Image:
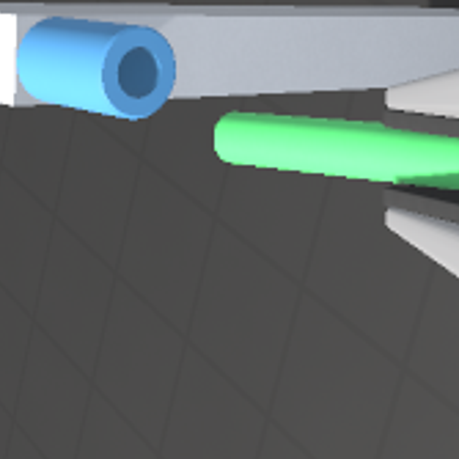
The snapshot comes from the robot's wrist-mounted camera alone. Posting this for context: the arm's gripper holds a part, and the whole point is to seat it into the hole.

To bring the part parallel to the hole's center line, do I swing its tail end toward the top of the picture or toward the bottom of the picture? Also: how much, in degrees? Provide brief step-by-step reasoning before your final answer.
Tip at (233, 137)
30 mm back along its center line: (434, 156)
If it were straight, that would be at (423, 175)
The difference has a component of 19.9 px toward the top of the picture
At about 10.29 px/mm, that's 19.9 / 10.29 = 1.9 mm
Its tail end leans asin(1.9 / 30) = 4° that way, so its tip points toward the bottom of the picture
Answer: Down, 4 degrees

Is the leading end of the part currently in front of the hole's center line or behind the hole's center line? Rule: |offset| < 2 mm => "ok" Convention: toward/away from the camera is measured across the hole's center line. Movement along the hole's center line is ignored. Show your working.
Tip at (233, 137), hole at (139, 72)
Gap along the axis ≈ 12.0 mm
Pushed straight in, it lands at (172, 124)
Its miss has a component of 42.2 px away from the viewer
Scale that way ≈ 6.86 px/mm
Offset = 42.2 / 6.86 = 6.2 mm
Answer: Behind

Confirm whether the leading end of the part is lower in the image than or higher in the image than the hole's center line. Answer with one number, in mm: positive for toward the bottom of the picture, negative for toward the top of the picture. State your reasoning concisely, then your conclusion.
Tip at (233, 137), hole at (139, 72)
Gap along the axis ≈ 12.0 mm
Pushed straight in, it lands at (172, 124)
Its miss has a component of 45.7 px toward the bottom of the picture
Scale that way ≈ 8.37 px/mm
Offset = 45.7 / 8.37 = 5.5 mm
Answer: 5.5

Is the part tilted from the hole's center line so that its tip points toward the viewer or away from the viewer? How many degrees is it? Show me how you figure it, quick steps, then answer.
Tip at (233, 137)
30 mm back along its center line: (434, 156)
If it were straight, that would be at (423, 175)
The difference has a component of 7.6 px away from the viewer
At about 6.91 px/mm, that's 7.6 / 6.91 = 1.1 mm
Its tail end leans asin(1.1 / 30) = 2° that way, so its tip points toward the viewer
Answer: Toward, 2 degrees
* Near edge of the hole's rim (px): (118, 68)
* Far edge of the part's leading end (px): (251, 140)
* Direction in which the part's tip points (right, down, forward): [-0.71, 0.00, 0.70]
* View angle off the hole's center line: 34 degrees
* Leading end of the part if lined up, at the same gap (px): (199, 81)
